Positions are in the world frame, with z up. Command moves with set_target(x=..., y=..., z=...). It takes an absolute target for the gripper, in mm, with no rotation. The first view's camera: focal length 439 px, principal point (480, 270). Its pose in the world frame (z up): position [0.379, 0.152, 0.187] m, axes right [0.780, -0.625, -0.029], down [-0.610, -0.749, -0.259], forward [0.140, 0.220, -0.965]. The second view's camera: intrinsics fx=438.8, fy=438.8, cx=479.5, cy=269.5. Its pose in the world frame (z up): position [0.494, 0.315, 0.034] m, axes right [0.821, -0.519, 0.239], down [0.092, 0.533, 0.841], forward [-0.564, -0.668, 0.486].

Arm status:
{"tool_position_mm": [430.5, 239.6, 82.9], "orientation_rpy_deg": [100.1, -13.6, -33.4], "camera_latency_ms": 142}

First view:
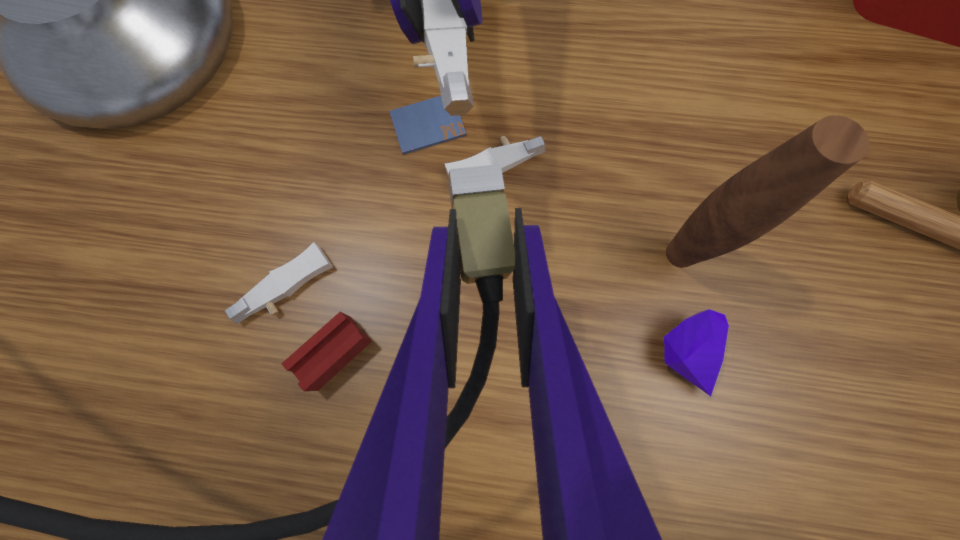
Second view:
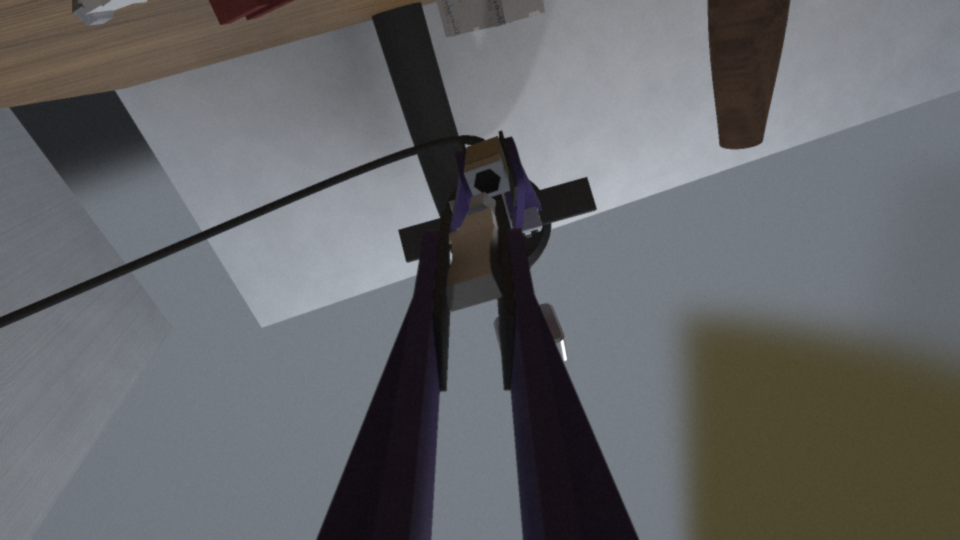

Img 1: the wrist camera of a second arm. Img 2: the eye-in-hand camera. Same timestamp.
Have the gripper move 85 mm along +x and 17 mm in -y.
set_target(x=515.5, y=222.6, z=82.9)

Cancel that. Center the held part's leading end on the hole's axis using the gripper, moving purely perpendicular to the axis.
set_target(x=431.3, y=238.9, z=85.1)
